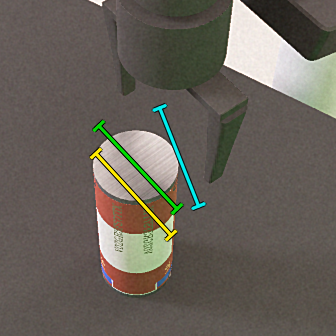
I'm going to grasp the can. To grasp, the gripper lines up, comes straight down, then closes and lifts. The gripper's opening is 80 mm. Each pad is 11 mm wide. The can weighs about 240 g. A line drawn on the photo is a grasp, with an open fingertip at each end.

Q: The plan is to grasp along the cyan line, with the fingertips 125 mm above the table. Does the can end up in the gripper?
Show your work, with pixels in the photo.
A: Open fingertips: (159, 107) and (198, 206)
Way in: clear.
The fingers overlap it by 9 mm from their tips.
They meet a corner or a slope.
That's too steep for friction to hold.
Answer: No.
